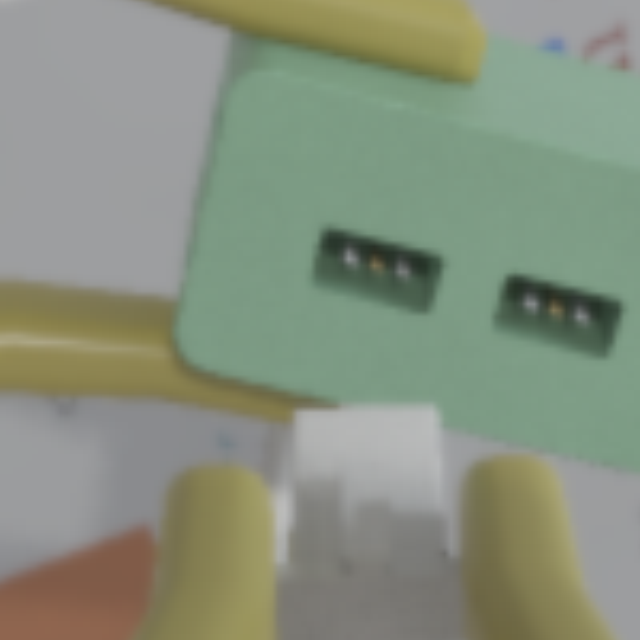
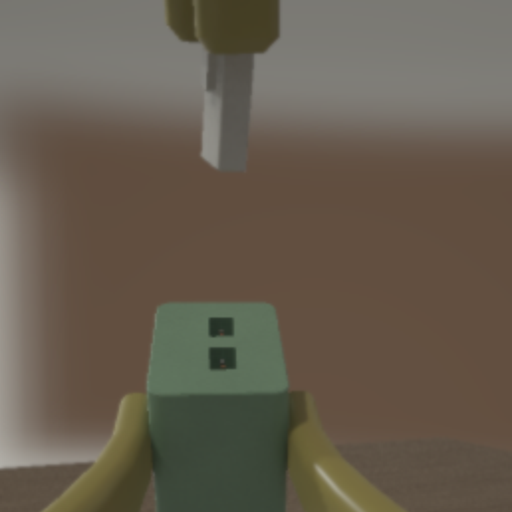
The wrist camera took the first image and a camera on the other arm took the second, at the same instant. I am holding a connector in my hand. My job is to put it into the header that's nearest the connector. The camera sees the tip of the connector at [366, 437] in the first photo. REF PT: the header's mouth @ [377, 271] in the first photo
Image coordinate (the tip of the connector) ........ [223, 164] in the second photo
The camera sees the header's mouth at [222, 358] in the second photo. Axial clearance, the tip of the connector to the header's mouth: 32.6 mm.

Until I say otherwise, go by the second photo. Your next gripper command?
Swing the connector's rear end 5° to the left, pivoting on its tip. Twist it 16° clockwise, as seen from its rear end. Move the connector 0.8 mm to the left and 1.1 mm further from the camera. Then guide it straight in.
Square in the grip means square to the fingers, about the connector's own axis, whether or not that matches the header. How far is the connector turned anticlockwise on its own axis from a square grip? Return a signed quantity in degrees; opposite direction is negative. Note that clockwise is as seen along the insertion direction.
0
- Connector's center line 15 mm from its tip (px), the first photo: [368, 550]
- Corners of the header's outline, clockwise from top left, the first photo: [322, 225], [446, 256], [430, 316], [308, 286]
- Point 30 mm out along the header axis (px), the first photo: [384, 415]
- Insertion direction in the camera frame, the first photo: [-0.11, -0.46, 0.88]
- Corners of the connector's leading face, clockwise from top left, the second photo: [200, 157], [228, 158], [246, 172], [217, 171]
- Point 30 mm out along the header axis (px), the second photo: [218, 180]
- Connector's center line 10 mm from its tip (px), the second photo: [227, 94]
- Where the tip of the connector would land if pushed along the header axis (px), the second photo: [227, 360]
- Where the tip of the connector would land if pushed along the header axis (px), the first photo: [360, 277]
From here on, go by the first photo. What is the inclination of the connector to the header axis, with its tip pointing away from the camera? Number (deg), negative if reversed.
-5
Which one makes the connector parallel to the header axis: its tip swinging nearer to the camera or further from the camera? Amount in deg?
5° further
